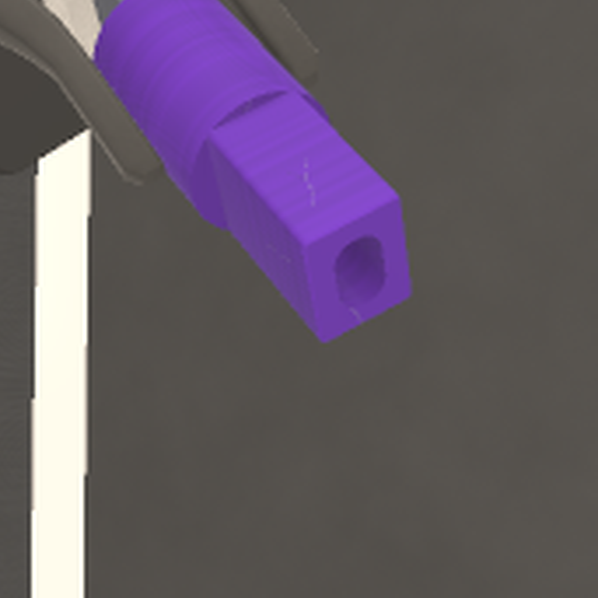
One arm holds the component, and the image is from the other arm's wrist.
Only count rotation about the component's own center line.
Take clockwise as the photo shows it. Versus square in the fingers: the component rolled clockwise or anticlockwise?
clockwise
